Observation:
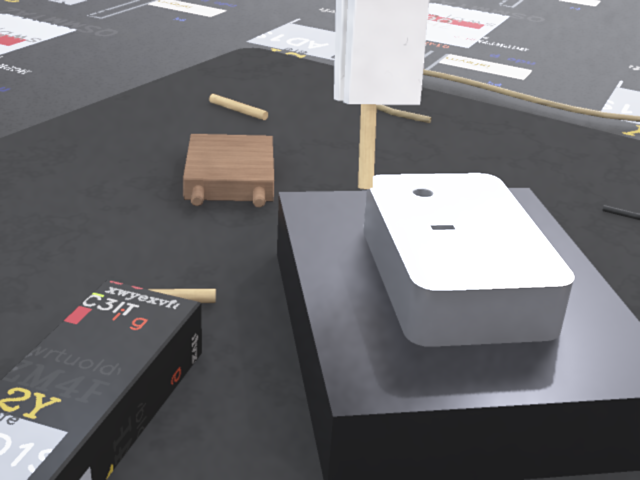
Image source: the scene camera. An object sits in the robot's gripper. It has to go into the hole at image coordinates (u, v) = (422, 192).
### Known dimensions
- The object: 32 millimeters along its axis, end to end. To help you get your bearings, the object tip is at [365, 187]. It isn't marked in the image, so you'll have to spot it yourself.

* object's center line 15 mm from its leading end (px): [367, 131]
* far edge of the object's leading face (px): [366, 186]
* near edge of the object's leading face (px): [365, 188]
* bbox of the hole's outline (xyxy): [412, 188, 432, 197]
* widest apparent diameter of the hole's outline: 20 px
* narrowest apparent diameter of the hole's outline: 9 px
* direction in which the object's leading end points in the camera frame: [-0.03, 0.98, 0.21]
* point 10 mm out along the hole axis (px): [427, 159]
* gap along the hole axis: 3 mm
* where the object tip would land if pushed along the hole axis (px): [364, 199]
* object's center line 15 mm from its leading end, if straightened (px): [370, 135]
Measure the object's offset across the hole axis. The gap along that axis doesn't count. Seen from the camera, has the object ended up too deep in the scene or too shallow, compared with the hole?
Too shallow
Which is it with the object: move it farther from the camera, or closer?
Move it farther from the camera, 8 mm.
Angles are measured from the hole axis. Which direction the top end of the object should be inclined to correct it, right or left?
It should be inclined to the right.
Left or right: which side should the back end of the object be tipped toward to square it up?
Right
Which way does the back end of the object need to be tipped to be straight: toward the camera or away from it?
The back end needs to be tipped toward the camera.
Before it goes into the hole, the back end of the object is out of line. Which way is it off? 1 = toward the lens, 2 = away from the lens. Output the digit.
2
